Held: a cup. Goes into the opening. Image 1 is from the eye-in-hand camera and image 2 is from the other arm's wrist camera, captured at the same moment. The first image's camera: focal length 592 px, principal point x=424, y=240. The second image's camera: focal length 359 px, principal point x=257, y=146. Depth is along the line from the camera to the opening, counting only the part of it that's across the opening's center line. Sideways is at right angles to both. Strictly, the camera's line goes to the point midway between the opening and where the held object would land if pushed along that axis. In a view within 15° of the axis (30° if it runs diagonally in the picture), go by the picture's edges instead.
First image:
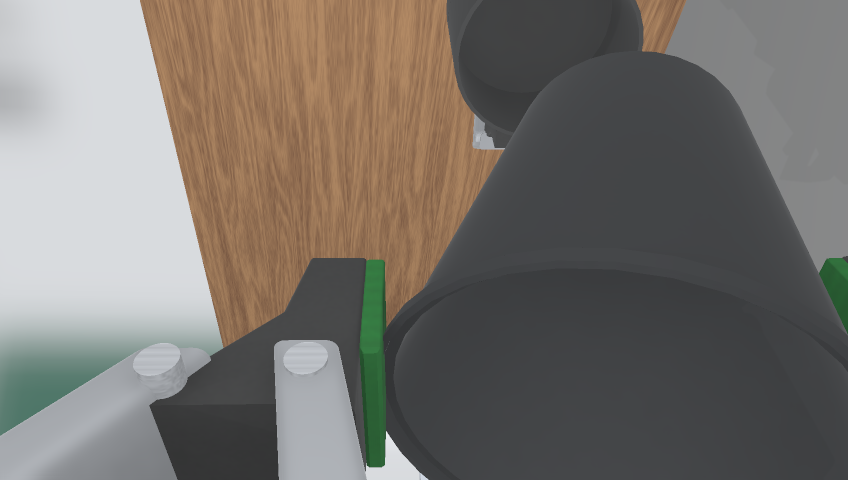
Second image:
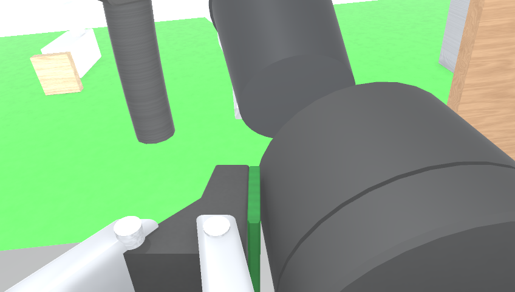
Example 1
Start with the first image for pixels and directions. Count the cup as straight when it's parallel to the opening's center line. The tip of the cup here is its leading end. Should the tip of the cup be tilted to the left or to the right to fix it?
The tip should be tilted to the left.
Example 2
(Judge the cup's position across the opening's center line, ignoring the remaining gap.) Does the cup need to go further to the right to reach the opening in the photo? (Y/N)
N
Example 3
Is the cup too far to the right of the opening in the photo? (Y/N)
Y
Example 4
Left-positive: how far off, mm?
-6.4 mm
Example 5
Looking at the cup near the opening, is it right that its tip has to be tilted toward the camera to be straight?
Yes
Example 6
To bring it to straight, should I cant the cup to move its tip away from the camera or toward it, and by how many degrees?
Tip toward the camera, 10°
